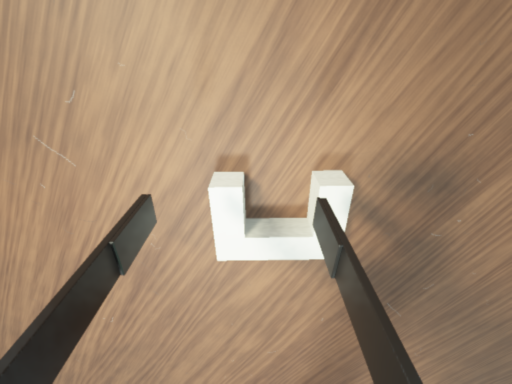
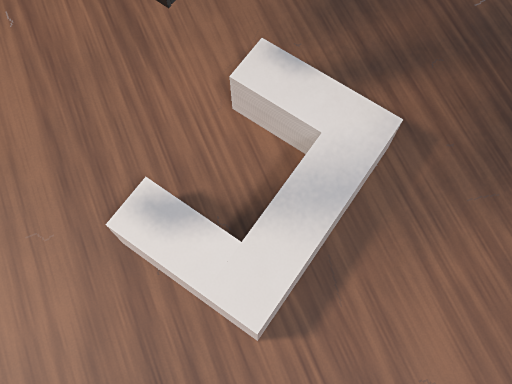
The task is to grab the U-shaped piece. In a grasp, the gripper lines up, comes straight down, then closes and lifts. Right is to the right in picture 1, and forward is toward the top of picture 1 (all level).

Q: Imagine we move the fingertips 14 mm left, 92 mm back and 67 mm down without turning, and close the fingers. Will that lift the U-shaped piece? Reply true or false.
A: false

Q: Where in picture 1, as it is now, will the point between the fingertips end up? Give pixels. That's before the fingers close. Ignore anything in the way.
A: (229, 252)

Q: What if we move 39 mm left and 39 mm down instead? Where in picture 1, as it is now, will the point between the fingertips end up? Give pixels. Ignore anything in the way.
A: (178, 176)

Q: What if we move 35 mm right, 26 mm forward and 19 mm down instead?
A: (302, 148)
